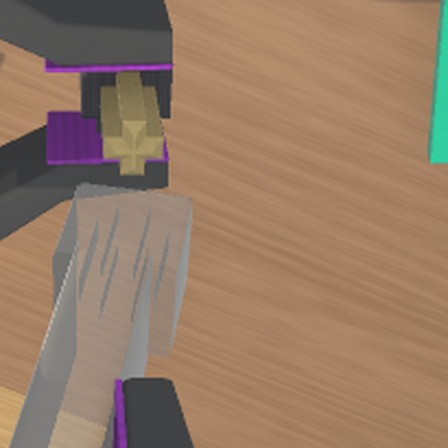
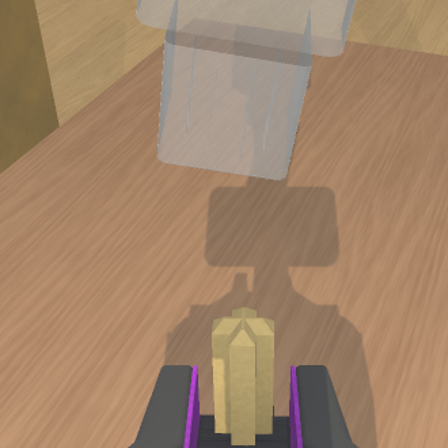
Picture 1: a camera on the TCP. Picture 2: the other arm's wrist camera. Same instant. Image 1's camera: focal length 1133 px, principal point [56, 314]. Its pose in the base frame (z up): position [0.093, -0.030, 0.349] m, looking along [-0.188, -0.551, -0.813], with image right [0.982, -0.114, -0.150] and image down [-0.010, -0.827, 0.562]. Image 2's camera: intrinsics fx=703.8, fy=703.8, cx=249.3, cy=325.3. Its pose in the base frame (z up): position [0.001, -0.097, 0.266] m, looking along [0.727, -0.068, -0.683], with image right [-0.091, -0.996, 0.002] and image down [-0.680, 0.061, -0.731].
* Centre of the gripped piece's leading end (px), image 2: [225, 136]
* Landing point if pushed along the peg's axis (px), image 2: [229, 324]
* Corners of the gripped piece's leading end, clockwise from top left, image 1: [77, 180], [193, 195], [186, 284], [77, 269]
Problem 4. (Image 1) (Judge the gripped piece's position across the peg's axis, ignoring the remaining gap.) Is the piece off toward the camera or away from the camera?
toward the camera
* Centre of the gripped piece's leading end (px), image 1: [133, 234]
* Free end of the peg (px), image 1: [134, 153]
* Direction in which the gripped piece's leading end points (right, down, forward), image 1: [0.22, -0.67, 0.71]
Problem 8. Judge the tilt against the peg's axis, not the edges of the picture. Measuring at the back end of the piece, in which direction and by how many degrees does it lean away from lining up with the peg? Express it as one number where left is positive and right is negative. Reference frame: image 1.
+14°
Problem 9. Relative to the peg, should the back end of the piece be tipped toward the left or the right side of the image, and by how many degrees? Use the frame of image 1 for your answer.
Toward the right side, 14 degrees
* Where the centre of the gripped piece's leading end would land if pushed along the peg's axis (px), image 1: [123, 141]
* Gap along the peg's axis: 26.4 mm
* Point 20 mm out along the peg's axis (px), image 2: [242, 183]
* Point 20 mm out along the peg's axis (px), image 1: [142, 221]
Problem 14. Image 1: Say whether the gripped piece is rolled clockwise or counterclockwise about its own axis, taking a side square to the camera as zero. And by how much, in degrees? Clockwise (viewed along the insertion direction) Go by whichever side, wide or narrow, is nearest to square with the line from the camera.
Counterclockwise, 10°
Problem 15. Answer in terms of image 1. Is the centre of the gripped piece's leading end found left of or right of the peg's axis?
Left
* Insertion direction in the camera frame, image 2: [0.00, 0.82, 0.57]
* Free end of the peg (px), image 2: [243, 318]
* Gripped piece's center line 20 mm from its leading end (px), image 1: [102, 344]
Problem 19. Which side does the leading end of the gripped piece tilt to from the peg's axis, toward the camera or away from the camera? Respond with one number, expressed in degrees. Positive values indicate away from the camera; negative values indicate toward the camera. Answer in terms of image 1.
-7
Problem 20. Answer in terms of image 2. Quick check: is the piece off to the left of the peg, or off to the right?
It's off to the left.
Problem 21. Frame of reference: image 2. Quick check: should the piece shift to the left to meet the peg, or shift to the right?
It should shift to the right.
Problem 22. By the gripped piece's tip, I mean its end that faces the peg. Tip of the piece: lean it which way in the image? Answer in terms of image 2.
Right
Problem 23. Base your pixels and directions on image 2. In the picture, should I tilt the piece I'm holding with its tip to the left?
No
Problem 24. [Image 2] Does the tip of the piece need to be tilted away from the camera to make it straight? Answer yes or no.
no
